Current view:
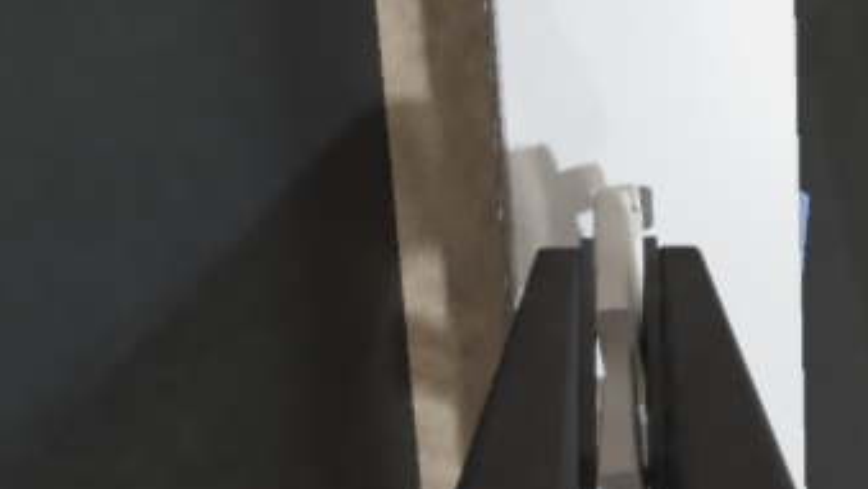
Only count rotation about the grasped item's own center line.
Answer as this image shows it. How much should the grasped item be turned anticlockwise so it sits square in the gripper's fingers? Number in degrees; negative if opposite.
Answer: -8
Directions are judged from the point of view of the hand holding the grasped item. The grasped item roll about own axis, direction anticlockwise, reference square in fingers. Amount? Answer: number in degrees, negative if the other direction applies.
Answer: 8
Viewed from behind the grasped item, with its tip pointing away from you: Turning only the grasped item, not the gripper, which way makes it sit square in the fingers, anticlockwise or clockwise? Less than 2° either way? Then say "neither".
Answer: clockwise
